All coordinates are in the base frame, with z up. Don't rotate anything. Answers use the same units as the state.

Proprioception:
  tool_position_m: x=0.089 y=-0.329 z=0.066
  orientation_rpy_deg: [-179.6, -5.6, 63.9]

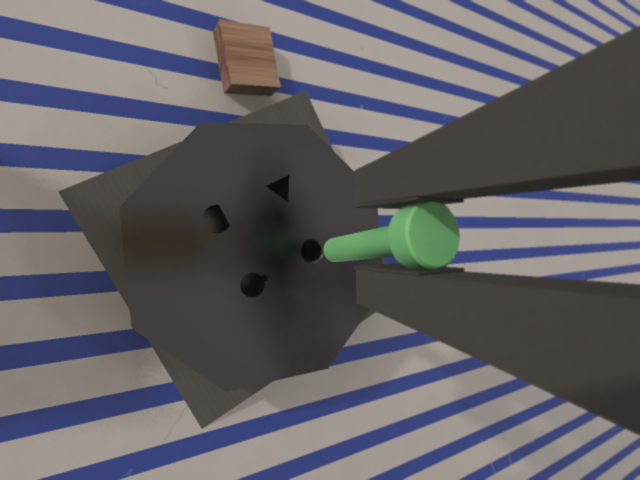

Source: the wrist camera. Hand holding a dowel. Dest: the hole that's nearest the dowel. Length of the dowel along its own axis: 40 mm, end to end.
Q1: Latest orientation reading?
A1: [-179.6, -5.6, 63.9]
